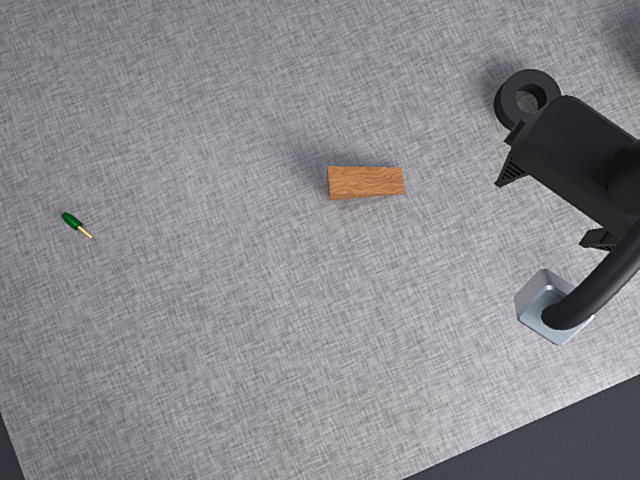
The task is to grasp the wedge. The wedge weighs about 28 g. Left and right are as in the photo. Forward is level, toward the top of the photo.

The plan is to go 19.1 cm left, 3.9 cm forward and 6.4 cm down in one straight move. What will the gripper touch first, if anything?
Nothing
